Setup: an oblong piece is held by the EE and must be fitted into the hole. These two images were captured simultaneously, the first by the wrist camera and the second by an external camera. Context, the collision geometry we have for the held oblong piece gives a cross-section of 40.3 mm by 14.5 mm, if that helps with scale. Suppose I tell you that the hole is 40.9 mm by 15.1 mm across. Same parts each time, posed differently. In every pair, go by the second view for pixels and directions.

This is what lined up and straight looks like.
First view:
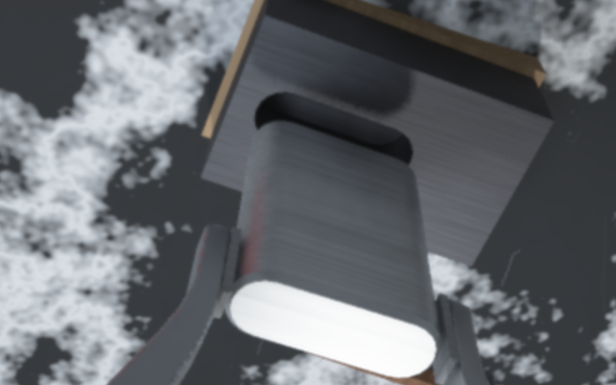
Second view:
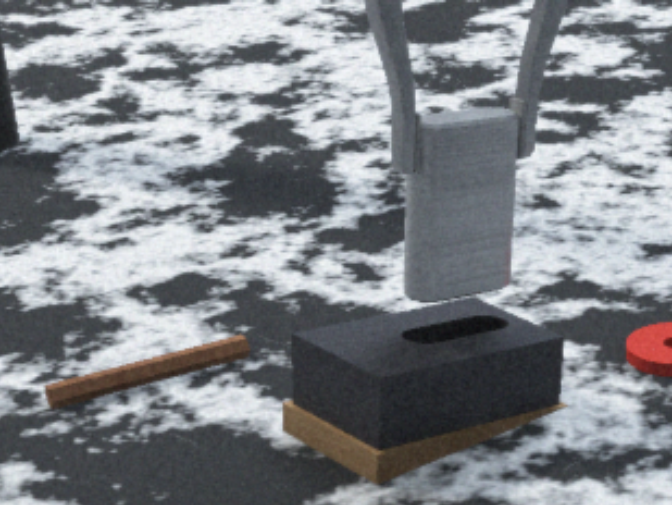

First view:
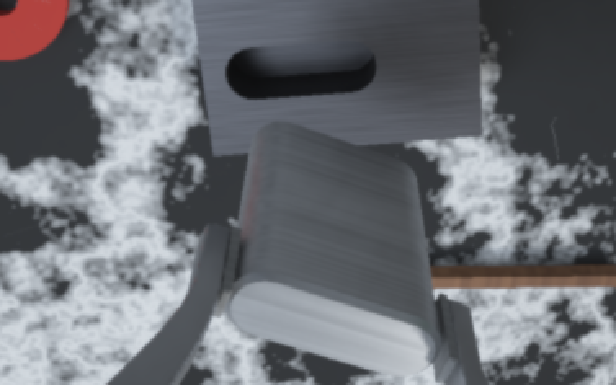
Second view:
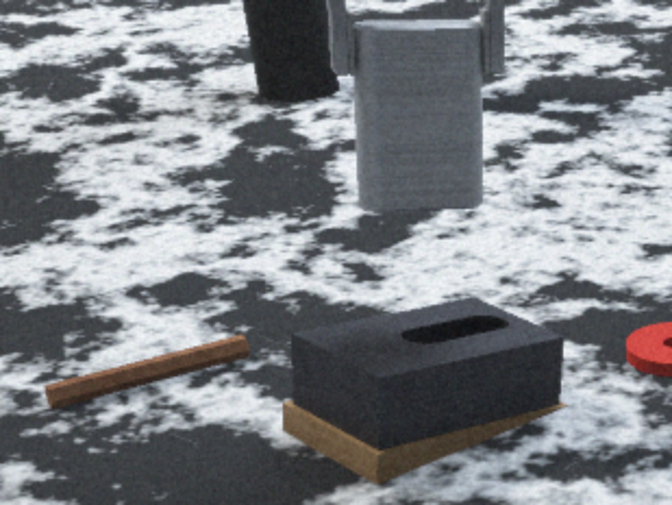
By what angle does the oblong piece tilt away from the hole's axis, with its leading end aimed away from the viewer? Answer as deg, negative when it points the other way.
-4
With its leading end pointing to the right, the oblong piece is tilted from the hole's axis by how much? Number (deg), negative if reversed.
3
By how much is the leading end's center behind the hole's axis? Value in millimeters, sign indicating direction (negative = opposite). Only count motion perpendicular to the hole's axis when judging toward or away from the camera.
2.0
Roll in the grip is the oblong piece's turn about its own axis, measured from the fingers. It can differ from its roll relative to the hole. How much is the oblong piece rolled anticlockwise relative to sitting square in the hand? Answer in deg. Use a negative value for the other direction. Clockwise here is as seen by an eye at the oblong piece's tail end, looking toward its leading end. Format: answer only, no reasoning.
0
